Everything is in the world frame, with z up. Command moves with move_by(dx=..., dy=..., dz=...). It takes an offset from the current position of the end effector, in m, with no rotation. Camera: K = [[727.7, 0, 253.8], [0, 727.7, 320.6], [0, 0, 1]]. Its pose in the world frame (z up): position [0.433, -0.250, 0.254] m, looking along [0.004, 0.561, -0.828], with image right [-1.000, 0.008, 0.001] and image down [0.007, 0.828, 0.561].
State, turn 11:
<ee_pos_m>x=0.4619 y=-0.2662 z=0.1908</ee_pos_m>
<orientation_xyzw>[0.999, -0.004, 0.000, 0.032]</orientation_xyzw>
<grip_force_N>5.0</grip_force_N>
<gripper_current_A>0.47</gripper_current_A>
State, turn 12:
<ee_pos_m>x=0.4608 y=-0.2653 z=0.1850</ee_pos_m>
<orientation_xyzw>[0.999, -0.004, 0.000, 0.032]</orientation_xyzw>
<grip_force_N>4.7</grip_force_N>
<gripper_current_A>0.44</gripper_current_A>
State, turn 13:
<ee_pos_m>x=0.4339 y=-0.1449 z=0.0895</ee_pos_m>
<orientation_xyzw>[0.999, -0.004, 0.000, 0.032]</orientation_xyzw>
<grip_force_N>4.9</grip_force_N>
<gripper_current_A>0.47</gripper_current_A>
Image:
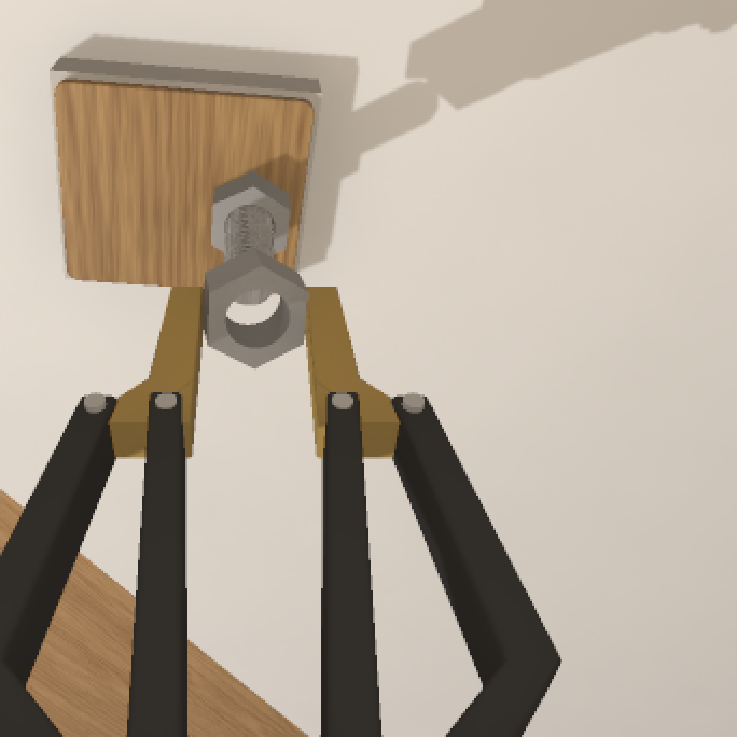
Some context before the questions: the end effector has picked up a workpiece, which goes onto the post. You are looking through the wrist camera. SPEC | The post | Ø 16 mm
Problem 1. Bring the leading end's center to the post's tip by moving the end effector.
move_by(dx=0.0004, dy=0.0048, dz=-0.0148)
